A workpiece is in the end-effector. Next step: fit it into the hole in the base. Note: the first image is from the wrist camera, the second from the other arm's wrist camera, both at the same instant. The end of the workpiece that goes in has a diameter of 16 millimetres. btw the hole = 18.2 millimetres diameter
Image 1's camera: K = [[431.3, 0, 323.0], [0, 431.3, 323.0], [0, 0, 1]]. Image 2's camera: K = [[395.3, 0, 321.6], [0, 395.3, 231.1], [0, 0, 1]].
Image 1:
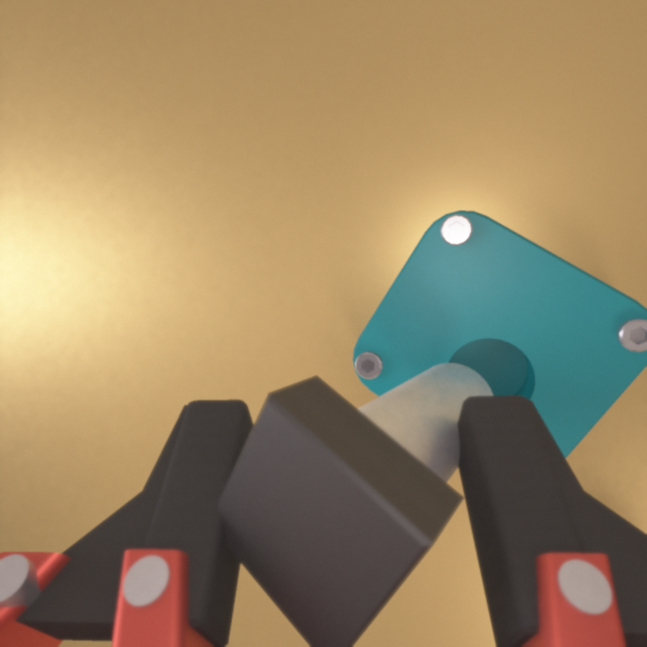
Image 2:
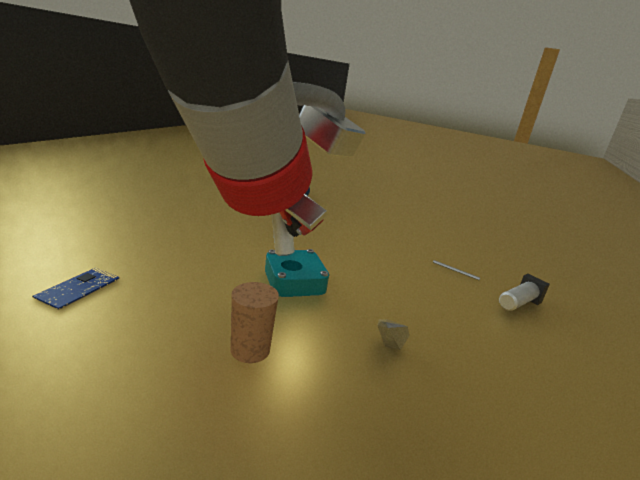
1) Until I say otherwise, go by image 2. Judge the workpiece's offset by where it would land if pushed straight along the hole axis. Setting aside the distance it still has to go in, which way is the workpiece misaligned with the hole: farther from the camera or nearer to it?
Farther
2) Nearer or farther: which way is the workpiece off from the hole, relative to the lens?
Farther
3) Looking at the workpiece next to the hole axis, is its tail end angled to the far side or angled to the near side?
far side
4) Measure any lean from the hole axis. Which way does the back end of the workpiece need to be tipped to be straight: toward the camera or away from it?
The back end needs to be tipped toward the camera.
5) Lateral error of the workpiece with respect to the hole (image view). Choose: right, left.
Left
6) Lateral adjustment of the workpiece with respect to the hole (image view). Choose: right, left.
Right
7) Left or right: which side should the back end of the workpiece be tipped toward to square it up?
Right
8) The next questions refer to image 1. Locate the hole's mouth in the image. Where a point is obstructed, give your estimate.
[488, 379]
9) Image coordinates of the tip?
[455, 400]
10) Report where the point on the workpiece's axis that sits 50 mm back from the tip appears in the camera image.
[312, 521]
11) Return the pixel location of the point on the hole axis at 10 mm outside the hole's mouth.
[492, 393]
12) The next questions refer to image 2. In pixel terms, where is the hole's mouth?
[291, 265]
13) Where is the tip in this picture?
[285, 254]
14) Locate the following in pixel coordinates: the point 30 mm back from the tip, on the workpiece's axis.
[281, 218]
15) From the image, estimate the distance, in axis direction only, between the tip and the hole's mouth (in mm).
8.5 mm
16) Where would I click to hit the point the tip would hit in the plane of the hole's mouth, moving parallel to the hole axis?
[284, 263]
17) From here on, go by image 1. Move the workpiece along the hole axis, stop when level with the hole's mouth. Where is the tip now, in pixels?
[455, 388]
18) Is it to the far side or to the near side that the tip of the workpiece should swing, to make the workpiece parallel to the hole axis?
near side
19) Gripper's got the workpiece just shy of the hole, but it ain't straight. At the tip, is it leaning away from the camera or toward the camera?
Away
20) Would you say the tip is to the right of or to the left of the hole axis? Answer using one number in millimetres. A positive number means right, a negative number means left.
-7.0
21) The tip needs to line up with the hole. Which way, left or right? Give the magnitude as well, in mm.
right, 7.0 mm
